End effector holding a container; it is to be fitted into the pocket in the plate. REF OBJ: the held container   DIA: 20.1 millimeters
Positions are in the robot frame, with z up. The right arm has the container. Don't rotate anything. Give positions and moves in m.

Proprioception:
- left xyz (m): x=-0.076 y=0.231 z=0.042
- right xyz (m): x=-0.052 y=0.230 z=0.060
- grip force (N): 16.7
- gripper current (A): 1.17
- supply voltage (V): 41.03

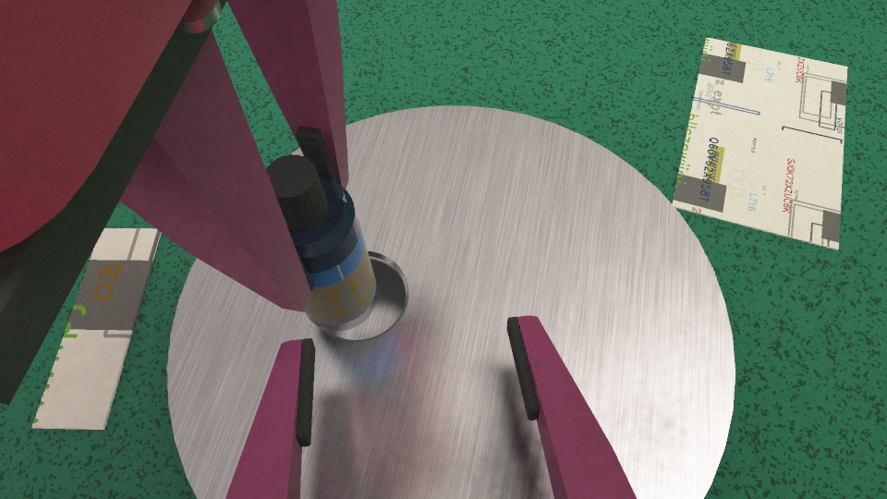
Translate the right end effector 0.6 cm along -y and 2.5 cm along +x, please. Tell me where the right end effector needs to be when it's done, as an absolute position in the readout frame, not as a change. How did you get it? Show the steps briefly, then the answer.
Now at x=-0.052 y=0.230 z=0.060
Move by x=0.025 y=-0.006 z=0.000
x: -0.052 + 0.025 = -0.027
y: 0.230 - 0.006 = 0.224
z: 0.060 + 0.000 = 0.060
So: x=-0.027 y=0.224 z=0.060
